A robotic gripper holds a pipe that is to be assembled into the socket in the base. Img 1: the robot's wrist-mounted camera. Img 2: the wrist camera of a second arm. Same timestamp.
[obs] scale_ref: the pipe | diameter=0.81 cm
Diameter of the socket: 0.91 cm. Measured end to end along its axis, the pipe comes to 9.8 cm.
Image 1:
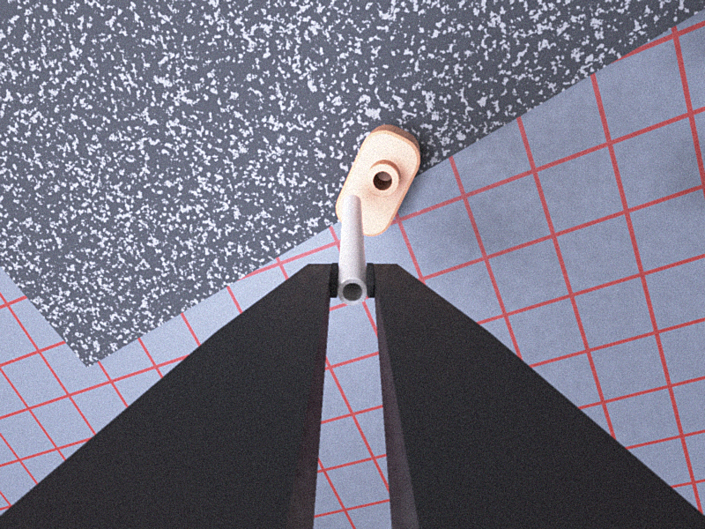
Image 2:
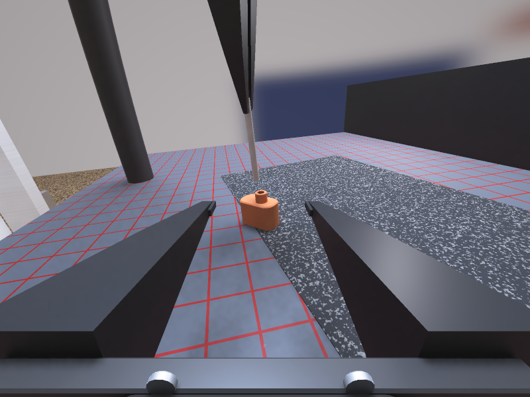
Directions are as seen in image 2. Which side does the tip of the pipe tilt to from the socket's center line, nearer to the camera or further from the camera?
Further

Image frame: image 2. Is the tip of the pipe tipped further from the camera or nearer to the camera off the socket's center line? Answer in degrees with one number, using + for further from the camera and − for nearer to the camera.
7

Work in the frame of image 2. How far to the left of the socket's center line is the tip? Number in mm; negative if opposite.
4.5

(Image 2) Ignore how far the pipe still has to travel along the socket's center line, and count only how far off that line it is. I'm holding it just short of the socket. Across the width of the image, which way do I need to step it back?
To the right.

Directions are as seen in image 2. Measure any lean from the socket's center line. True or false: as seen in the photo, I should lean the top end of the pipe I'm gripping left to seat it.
False

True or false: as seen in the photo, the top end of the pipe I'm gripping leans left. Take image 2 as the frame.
True

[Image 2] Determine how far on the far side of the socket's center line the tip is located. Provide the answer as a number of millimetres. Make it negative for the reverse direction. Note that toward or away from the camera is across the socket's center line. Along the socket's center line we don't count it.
14.1
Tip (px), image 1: (352, 203)
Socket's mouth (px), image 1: (382, 180)
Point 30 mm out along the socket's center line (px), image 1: (377, 195)
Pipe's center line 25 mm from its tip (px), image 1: (352, 218)
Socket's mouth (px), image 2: (260, 192)
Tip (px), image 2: (256, 179)
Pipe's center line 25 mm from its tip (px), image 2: (254, 161)
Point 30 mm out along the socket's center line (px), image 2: (259, 169)
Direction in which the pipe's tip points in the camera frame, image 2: [0.11, 0.85, 0.52]
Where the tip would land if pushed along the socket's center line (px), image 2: (257, 188)
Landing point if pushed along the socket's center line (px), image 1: (355, 196)

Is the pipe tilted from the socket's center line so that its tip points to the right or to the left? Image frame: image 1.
Left

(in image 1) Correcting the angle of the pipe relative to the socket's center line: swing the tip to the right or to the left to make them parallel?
Right
